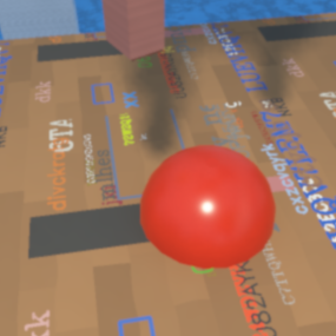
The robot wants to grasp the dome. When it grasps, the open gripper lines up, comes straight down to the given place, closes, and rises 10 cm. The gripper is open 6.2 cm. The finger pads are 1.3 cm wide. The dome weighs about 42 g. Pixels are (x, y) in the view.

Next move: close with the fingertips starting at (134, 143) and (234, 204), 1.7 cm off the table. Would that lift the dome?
No.
